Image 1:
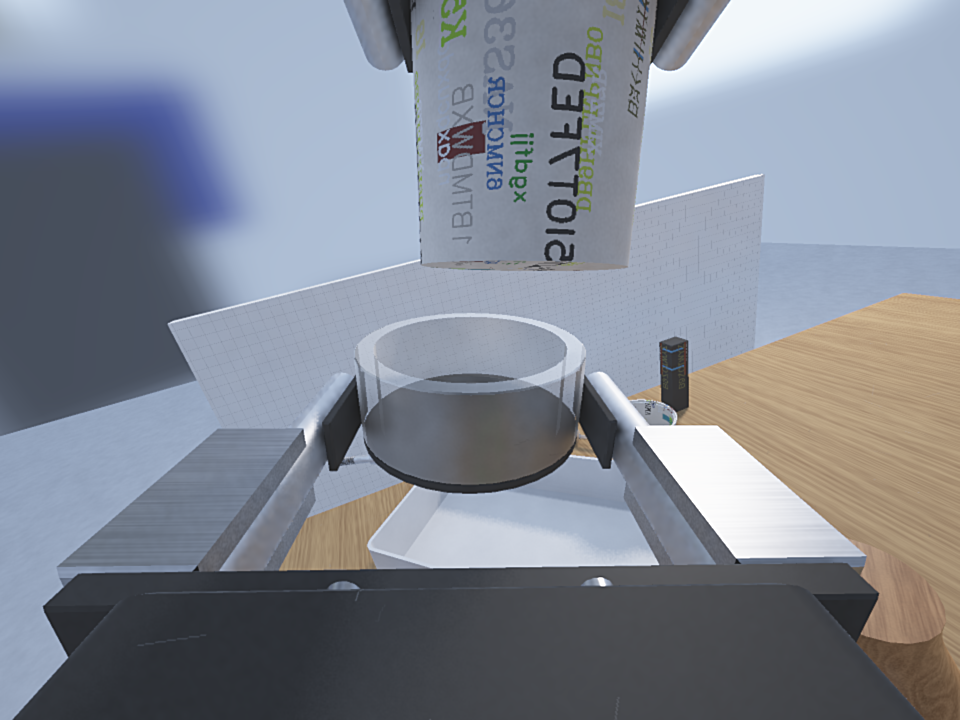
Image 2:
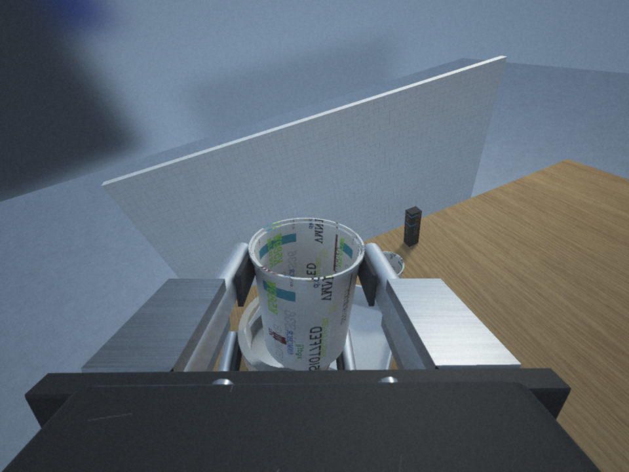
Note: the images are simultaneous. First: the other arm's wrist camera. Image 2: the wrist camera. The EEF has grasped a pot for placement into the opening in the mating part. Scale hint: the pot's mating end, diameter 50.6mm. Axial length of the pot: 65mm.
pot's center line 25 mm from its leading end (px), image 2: [306, 302]

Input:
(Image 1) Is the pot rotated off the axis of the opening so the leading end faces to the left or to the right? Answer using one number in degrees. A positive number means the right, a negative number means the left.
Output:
0
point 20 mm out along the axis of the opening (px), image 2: [286, 309]
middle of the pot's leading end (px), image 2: [305, 332]

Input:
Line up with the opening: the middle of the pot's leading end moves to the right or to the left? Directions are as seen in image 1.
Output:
left
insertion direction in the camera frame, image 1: [-0.01, 0.93, 0.37]
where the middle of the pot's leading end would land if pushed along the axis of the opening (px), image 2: [305, 352]
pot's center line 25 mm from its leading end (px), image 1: [525, 160]
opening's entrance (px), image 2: [287, 324]
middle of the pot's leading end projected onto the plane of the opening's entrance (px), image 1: [517, 368]
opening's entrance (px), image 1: [470, 342]

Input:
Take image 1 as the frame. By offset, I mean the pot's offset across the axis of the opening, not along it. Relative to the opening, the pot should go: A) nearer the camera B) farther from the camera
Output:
B

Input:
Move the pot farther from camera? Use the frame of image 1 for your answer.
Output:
Yes
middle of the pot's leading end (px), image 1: [521, 267]
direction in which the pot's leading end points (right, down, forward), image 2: [-0.03, 0.87, 0.50]

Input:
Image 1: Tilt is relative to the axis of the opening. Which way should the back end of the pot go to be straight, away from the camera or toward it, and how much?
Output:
Toward the camera, 11 degrees.

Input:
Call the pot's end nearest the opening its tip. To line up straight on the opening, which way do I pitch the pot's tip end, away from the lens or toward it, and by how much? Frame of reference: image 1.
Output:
Away from the lens, 11°

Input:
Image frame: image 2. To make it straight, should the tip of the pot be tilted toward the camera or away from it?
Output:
The tip should be tilted 11° away from the camera.

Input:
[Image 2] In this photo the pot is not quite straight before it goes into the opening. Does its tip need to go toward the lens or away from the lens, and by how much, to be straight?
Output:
Away from the lens, 11°

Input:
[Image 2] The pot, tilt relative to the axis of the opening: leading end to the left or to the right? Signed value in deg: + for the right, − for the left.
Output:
-1

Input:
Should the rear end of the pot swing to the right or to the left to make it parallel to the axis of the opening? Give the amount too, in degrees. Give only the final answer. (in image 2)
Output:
1° left
